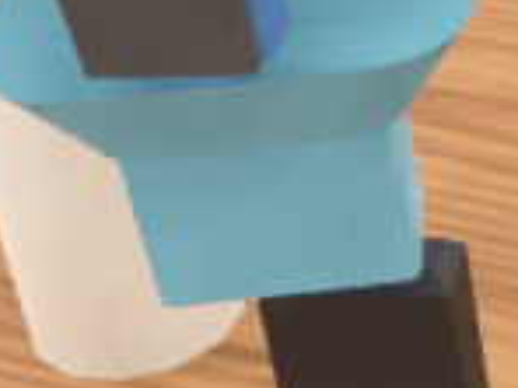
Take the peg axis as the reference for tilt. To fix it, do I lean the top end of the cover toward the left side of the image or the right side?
Right side
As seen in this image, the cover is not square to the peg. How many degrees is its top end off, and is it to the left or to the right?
2 degrees, to the left
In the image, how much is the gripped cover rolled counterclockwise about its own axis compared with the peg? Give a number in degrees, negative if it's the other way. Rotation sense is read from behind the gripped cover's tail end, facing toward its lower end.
9
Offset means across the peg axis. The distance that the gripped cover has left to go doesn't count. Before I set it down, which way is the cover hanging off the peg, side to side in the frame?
Left
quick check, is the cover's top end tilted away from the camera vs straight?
no
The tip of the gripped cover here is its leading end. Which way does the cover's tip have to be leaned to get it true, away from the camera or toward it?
Toward
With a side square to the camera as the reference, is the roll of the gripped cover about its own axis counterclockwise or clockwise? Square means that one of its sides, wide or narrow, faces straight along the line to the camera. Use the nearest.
Clockwise
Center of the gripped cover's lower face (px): x=295, y=248
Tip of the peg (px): x=359, y=255
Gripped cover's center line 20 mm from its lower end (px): x=261, y=113
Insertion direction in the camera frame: [0.06, 0.82, 0.56]
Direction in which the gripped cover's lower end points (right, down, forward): [0.07, 0.78, 0.62]
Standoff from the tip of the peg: 2 mm
